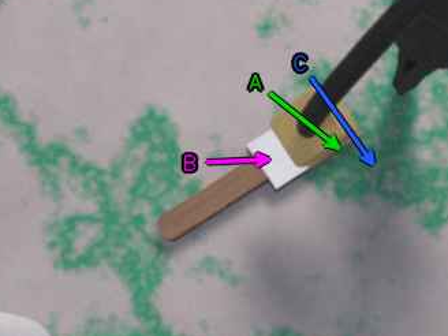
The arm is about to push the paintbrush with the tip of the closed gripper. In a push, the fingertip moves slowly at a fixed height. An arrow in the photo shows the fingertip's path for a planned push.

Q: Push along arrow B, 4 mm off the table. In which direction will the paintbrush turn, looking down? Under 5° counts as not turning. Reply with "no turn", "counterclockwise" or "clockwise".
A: no turn
